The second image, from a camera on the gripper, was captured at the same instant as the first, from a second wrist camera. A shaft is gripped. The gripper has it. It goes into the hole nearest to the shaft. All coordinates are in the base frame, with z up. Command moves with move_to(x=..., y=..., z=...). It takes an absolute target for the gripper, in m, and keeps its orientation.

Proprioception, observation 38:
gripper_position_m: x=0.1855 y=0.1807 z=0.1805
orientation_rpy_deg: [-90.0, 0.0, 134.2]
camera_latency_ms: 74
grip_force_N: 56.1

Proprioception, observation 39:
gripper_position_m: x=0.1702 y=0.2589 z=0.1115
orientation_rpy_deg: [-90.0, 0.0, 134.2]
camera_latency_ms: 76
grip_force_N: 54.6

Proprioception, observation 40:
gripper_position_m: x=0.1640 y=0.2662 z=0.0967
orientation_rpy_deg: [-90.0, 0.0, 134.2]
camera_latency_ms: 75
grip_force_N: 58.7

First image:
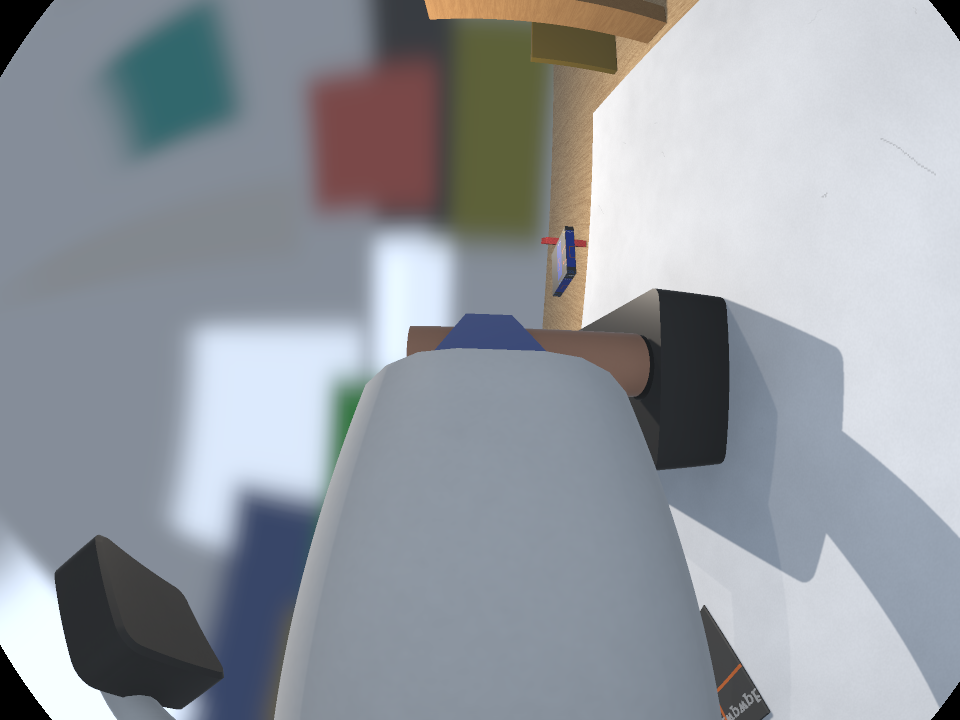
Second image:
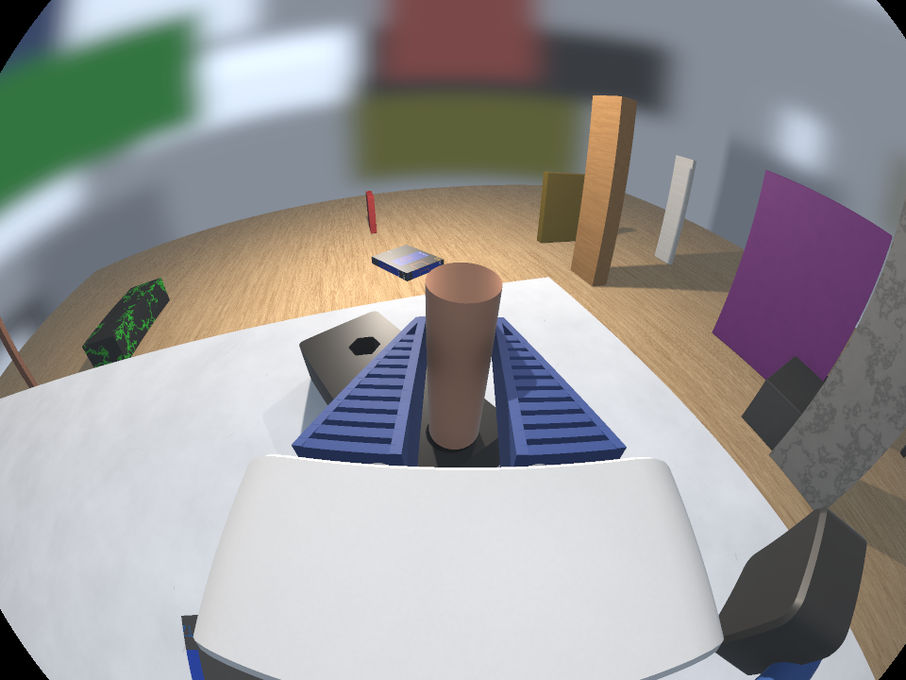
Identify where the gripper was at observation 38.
x=0.1855 y=0.1807 z=0.1805
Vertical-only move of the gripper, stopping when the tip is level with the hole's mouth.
move_to(x=0.1640, y=0.2662, z=0.0933)
